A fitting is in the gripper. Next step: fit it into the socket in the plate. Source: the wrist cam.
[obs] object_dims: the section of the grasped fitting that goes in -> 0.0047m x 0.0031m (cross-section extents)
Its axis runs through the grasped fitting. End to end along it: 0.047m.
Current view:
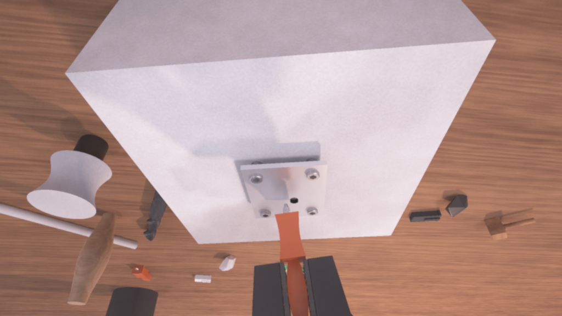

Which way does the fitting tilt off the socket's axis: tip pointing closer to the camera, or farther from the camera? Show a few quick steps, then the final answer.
If it were straight, the fitting would be seen about 61° from end-on
It's seen about 69° from end-on
Its back end leans 69 - 61 = 8° farther from the camera, so its tip points closer to the camera
Answer: closer

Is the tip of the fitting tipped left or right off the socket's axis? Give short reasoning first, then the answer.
Tip at [285, 204]
30 mm back along its center line: [295, 275]
If it were straight, that would be at [287, 273]
The difference has a component of 7.7 px right
At about 2.58 px/mm, that's 7.7 / 2.58 = 3.0 mm
Its back end leans asin(3.0 / 30) = 6° that way, so its tip points left
Answer: left

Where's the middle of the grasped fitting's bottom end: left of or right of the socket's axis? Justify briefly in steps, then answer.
Tip at [285, 204], socket at [294, 200]
Gap along the axis ≈ 2.0 mm
Pushed straight in, it lands at [285, 200]
Its miss has a component of 8.6 px left
Scale that way ≈ 2.22 px/mm
Offset = 8.6 / 2.22 = 3.9 mm
Answer: left

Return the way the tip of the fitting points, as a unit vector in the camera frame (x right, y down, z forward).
[-0.12, -0.86, 0.50]

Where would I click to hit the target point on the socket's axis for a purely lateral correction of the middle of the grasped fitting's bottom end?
[294, 204]
